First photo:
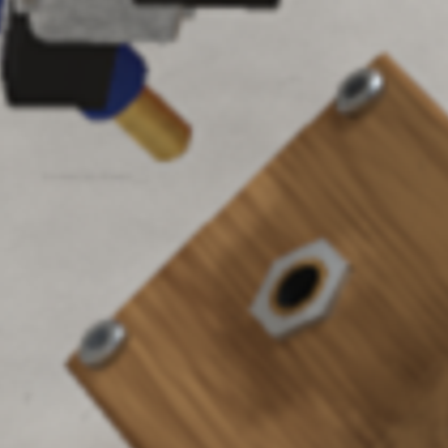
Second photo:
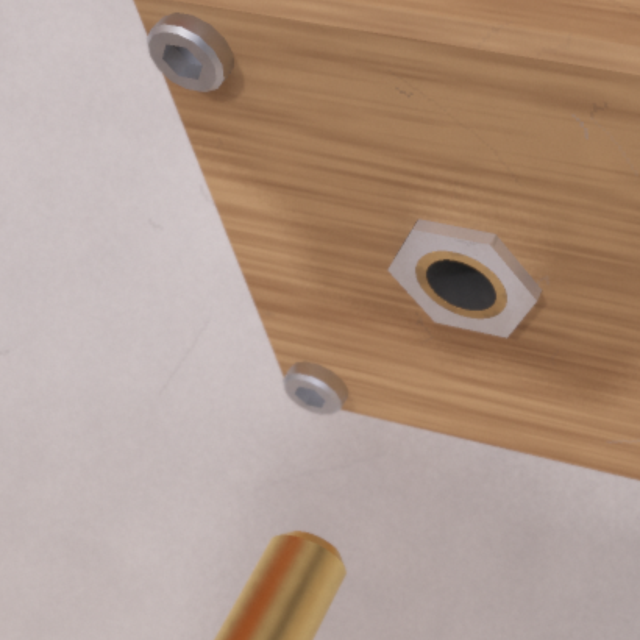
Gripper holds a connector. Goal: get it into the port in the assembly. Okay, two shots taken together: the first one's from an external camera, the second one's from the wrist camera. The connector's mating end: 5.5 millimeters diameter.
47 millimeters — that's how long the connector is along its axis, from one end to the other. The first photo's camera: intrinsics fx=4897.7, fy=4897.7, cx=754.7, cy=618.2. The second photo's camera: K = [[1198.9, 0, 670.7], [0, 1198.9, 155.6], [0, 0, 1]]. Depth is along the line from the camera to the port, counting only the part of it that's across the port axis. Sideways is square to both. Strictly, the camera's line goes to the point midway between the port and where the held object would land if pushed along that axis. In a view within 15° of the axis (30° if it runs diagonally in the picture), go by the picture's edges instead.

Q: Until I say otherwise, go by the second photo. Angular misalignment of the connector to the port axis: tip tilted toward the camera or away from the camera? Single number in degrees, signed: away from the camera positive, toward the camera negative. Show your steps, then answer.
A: If it were straight, the connector would be seen about 68° from end-on
It's seen about 69° from end-on
Its back end leans 69 - 68 = 1° away from the camera, so its tip points toward the camera
=> -1
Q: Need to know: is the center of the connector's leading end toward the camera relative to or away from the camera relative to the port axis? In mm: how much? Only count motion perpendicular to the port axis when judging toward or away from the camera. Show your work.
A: The second photo: tip at (313, 546), port at (461, 285)
The first photo: tip at (176, 146), port at (298, 287)
Let g be the gap along the axis, d the offset away from the second photo's camera, and s the offset to the right in the second photo
s ≈ -0.3 mm
In the second photo it looks 19.7 mm out along the axis: 0.82 g + 0.57 d = 19.7
In the first photo it looks -1.8 mm across the axis (down is positive): 0.88 d + 0.48 s = -1.8
Solving: g = 25.3 mm, d = -1.9 mm
=> 1.9 mm toward
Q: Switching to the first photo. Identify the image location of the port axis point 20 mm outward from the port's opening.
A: (192, 184)
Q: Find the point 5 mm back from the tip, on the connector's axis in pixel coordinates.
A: (148, 120)
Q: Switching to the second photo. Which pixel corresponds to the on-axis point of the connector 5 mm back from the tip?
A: (276, 616)
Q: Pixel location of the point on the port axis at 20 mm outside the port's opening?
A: (349, 491)
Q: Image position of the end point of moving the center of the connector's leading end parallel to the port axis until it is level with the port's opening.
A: (463, 272)
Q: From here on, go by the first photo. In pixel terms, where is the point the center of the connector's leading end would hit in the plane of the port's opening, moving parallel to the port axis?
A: (311, 277)
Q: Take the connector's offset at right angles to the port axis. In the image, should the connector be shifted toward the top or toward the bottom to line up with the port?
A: Toward the bottom
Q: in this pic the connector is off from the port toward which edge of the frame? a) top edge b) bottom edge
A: a
